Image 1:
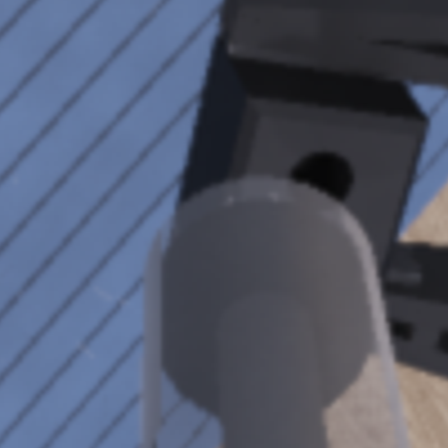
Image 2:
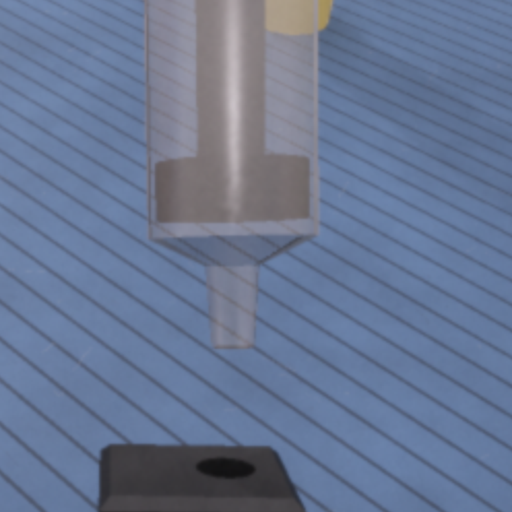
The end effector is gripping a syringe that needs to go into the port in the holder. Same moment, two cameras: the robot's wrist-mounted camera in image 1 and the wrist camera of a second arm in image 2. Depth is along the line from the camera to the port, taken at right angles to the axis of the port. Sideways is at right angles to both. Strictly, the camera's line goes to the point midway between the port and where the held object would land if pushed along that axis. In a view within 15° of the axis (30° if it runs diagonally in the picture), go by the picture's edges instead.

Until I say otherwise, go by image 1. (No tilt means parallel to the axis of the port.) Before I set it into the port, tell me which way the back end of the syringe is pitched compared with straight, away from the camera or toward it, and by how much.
Toward the camera by 4°

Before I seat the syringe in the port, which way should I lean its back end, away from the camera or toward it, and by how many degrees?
Away from the camera, by 4 degrees.

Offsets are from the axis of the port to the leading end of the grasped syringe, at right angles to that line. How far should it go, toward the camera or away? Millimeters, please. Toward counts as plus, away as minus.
-6.2 mm

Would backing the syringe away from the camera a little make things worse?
No

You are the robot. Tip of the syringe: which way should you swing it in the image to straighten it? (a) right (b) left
b

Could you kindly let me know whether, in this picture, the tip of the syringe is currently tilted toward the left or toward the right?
The tip is tilted toward the right.

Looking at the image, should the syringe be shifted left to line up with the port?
No

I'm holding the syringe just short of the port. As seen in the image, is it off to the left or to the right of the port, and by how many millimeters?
To the left, 6.2 mm
